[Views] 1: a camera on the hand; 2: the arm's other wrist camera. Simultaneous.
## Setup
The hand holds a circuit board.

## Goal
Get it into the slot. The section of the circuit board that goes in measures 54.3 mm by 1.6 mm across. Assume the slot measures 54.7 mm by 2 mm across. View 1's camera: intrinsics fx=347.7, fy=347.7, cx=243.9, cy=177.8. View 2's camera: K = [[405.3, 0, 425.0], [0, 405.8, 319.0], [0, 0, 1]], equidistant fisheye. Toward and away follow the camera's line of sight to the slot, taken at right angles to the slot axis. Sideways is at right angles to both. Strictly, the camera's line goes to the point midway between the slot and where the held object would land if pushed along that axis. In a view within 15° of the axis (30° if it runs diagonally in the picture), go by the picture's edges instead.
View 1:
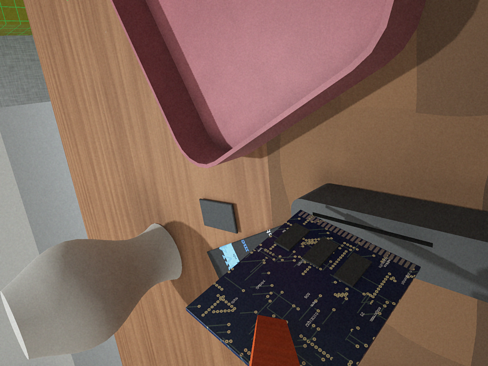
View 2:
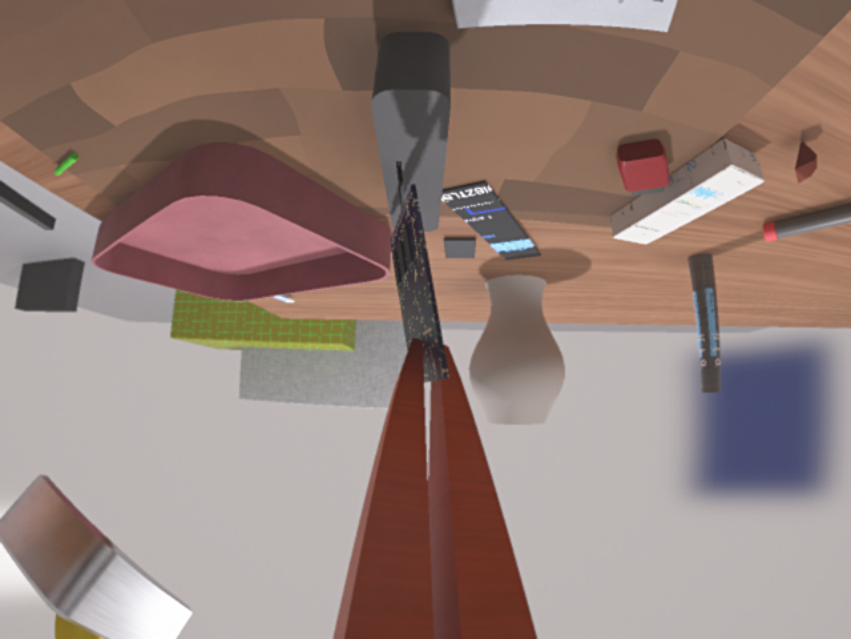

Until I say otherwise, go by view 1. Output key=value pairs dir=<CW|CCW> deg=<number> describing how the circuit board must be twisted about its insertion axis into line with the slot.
dir=CCW deg=12

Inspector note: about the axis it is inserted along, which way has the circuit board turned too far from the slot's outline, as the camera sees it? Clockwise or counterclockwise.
clockwise

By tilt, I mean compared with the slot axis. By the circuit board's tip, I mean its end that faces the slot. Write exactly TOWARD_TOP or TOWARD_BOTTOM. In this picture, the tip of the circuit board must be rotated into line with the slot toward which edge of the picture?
TOWARD_BOTTOM

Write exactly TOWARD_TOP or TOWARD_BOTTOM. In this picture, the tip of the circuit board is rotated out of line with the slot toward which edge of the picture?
TOWARD_TOP

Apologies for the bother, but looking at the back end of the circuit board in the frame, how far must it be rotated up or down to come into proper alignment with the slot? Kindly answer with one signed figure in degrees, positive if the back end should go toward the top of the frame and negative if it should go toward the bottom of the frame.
+6°

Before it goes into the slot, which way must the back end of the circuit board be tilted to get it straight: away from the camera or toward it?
The back end must be tilted 9° toward the camera.

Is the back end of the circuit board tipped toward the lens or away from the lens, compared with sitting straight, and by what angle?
Away from the lens, 9°

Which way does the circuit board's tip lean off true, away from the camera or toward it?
Toward
